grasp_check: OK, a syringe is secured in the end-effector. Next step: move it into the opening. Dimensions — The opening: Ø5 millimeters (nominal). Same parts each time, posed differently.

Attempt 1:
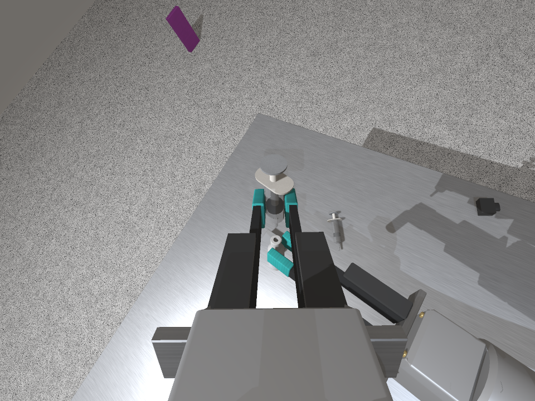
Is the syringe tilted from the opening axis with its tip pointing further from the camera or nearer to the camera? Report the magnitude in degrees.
Nearer, 1°

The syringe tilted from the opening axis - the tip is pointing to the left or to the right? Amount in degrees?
Right, 1°

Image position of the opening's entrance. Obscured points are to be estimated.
(275, 239)

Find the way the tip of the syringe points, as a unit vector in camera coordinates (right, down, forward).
[0.04, 0.60, 0.80]

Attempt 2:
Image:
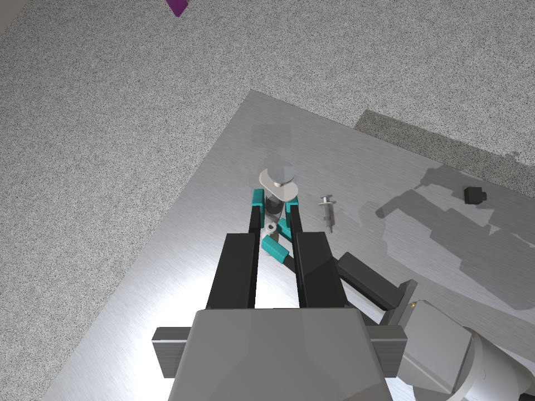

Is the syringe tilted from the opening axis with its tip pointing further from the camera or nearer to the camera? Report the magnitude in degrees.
Further, 2°

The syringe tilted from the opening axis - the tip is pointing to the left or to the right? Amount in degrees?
Left, 3°

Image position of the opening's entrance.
(271, 226)

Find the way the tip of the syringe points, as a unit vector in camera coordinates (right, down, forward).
[-0.08, 0.49, 0.87]

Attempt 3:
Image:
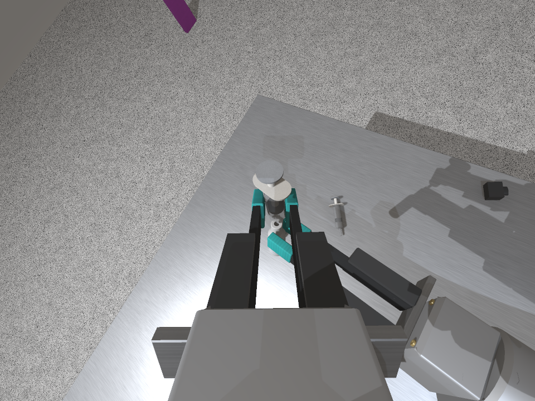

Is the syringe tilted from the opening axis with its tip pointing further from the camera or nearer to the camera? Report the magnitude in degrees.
Further, 4°

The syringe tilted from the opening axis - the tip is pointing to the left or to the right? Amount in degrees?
Right, 4°

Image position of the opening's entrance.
(276, 223)

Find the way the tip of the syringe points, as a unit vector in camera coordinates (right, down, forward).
[0.11, 0.49, 0.87]

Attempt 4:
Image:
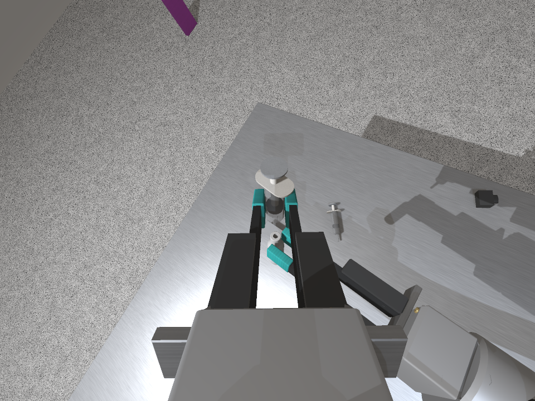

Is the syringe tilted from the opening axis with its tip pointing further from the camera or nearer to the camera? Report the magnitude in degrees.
0°

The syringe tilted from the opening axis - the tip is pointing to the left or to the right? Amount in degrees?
0°

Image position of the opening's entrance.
(275, 236)

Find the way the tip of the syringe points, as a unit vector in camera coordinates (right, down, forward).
[0.04, 0.55, 0.83]

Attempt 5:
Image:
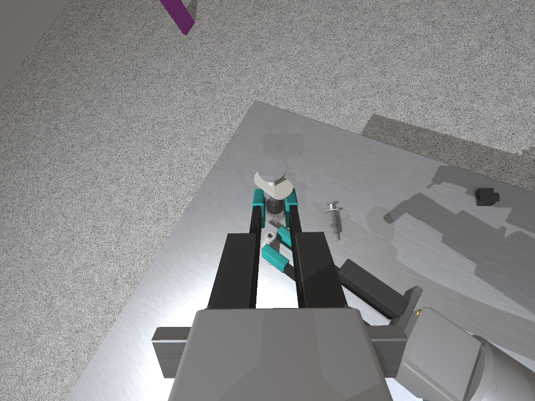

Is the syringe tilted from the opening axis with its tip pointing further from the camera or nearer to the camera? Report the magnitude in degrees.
Further, 3°

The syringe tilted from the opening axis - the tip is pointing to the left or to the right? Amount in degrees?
Right, 2°

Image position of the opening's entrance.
(270, 235)

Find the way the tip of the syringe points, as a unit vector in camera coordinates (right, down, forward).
[0.07, 0.51, 0.86]

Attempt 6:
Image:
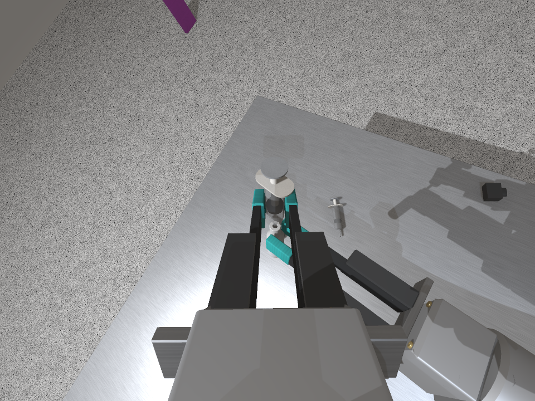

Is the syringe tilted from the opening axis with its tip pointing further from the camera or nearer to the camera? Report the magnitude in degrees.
0°

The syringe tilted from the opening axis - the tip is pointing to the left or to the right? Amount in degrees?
0°

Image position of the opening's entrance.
(275, 225)

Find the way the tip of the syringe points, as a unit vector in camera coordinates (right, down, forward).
[0.03, 0.55, 0.83]

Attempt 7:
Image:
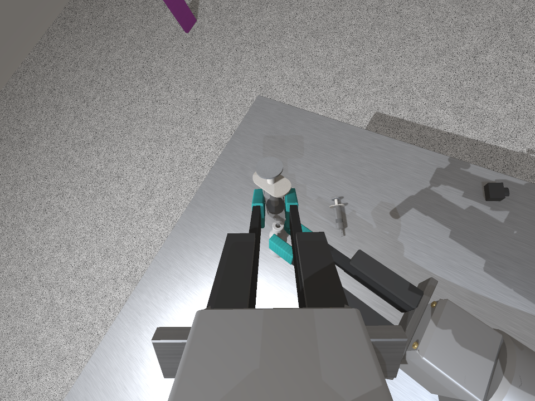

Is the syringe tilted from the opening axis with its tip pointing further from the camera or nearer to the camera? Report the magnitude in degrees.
0°

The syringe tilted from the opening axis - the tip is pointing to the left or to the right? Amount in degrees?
Right, 4°

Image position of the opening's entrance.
(278, 225)

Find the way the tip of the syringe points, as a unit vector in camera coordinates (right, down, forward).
[0.11, 0.55, 0.83]

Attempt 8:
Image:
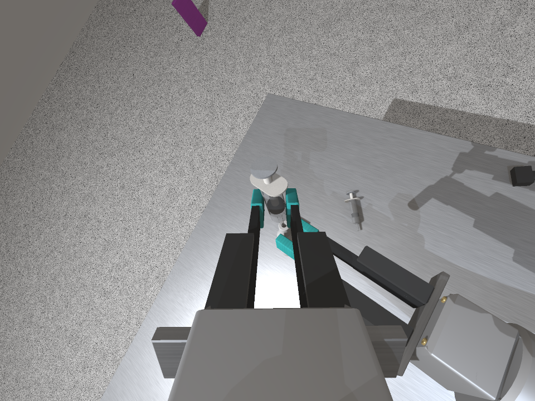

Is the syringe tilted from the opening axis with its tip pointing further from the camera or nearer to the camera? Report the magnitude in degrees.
Nearer, 2°

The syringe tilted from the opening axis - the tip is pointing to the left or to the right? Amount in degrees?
Right, 4°

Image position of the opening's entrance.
(284, 225)

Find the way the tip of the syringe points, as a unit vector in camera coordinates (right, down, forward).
[0.20, 0.56, 0.81]
